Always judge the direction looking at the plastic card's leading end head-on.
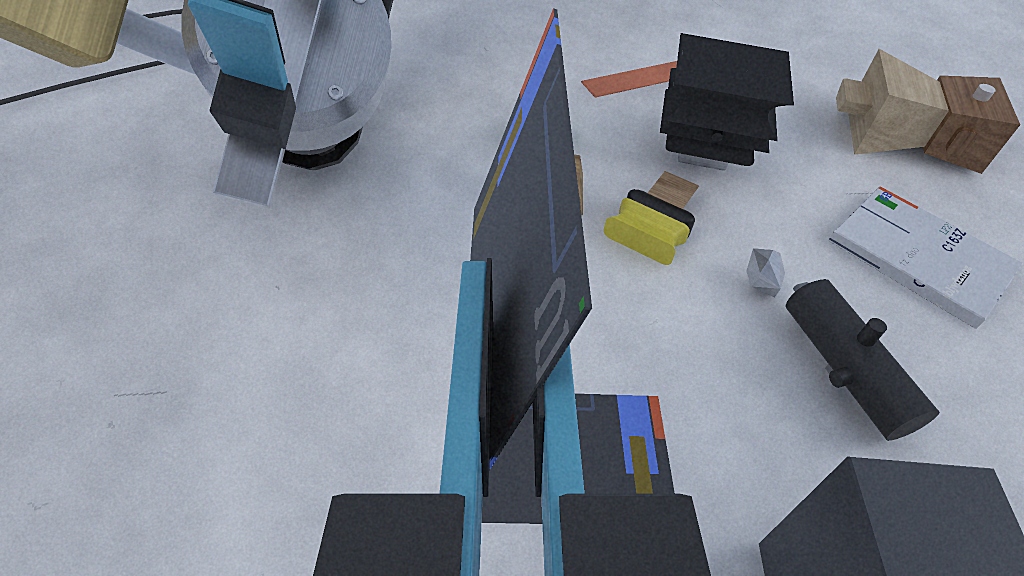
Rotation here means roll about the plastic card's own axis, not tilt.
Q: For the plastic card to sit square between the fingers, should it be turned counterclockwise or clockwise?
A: clockwise
